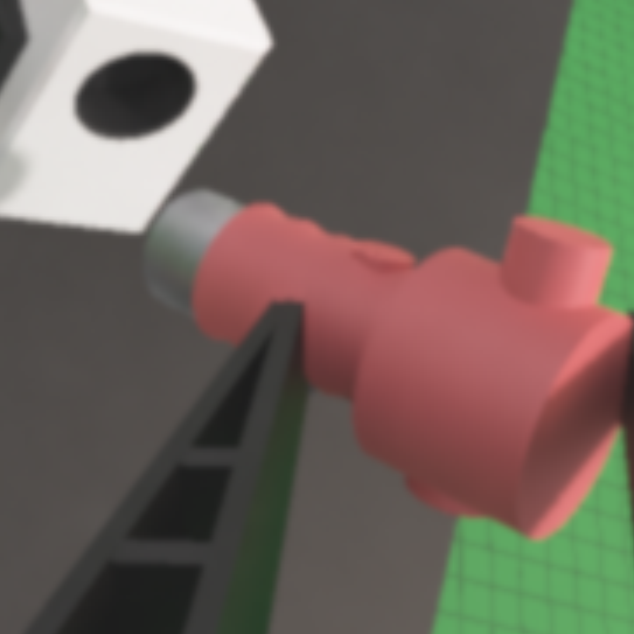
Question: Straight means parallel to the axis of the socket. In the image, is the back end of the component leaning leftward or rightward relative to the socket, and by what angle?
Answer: Rightward, 34°
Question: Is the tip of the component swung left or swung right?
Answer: It's swung left.
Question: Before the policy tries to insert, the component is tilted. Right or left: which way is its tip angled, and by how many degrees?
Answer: Left, 34 degrees
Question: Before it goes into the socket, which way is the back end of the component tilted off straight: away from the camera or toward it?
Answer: The back end is tilted 11° toward the camera.
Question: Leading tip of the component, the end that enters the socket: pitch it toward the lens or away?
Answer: Toward the lens
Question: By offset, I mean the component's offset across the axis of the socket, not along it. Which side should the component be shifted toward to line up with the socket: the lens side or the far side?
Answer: the lens side
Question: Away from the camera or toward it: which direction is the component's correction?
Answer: Toward the camera.
